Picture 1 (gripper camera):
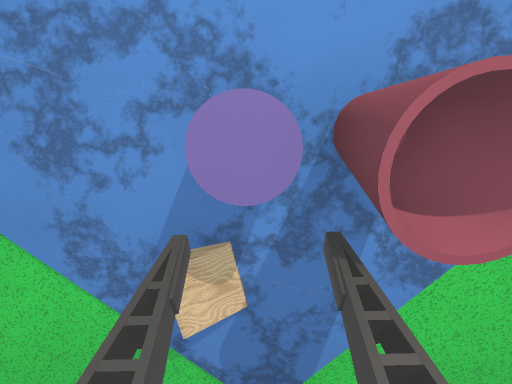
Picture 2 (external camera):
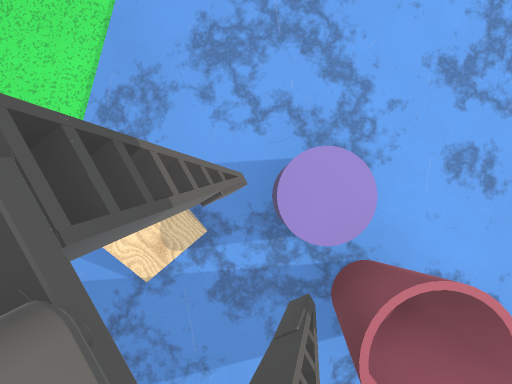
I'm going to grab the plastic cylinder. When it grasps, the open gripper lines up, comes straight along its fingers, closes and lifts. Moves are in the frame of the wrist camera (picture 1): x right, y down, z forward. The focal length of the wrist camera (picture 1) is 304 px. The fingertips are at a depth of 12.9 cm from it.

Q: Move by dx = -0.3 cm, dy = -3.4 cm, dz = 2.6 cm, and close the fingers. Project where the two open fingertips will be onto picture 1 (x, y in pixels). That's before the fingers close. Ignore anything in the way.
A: (194, 167) and (307, 165)

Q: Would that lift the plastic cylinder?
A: Yes
